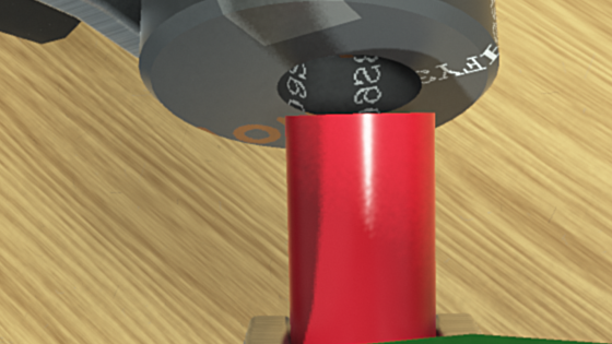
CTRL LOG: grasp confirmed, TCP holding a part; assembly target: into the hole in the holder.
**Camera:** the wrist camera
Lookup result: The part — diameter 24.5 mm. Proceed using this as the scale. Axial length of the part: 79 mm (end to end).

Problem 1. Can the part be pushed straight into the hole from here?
No. Tilt the part's rear end 24 degrees closer to the camera, pivoting on its tip. Move the part 1.6 mm left and 5.0 mm farther from the camera. Then guide it straight in.
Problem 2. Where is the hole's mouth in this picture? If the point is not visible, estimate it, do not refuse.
(349, 88)
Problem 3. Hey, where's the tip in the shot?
(359, 114)
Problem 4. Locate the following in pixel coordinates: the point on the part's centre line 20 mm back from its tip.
(361, 235)
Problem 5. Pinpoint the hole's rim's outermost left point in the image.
(277, 90)
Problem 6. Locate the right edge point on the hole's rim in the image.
(421, 86)
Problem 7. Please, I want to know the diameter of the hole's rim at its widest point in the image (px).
145
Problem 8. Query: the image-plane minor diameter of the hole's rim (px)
63
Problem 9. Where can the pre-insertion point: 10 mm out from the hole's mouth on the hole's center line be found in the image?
(350, 142)
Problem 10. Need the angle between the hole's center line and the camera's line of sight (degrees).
65
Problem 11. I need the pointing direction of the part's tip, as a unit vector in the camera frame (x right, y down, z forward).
[-0.02, -0.99, -0.11]
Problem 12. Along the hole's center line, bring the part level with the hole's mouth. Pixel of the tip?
(358, 75)
